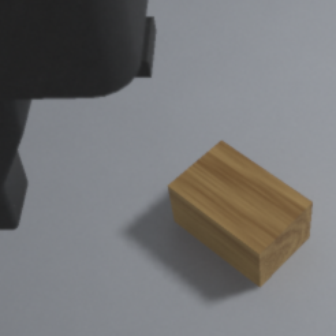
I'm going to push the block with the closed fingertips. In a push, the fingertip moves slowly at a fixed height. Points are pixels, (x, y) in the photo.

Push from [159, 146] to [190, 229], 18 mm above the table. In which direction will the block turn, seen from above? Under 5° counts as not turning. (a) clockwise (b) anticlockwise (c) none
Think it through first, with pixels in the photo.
In the photo, it goes mostly down.
The center of mass is at [240, 212].
The push's line passes left of the center of mass.
Pushing down, left of the center of mass, turns it counterclockwise.
Answer: b
